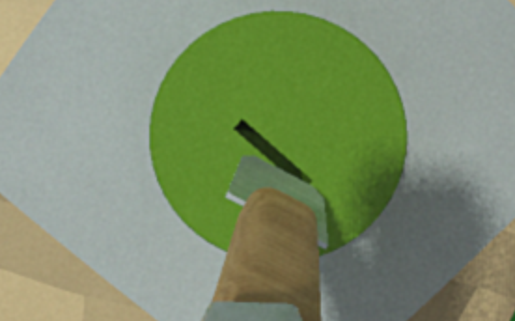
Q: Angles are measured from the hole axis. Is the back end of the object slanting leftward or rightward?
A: It slants leftward.
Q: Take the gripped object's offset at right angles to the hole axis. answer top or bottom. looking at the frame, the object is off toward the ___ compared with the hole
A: bottom
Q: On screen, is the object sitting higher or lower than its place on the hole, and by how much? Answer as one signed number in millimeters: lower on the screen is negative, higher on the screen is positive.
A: -3.5 mm
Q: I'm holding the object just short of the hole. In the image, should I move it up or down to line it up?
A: up
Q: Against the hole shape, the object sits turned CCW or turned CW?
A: CCW
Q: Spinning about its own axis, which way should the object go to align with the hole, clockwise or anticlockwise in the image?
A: It should go clockwise.
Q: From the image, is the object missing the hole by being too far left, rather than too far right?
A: No
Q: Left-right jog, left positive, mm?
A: 3.1 mm
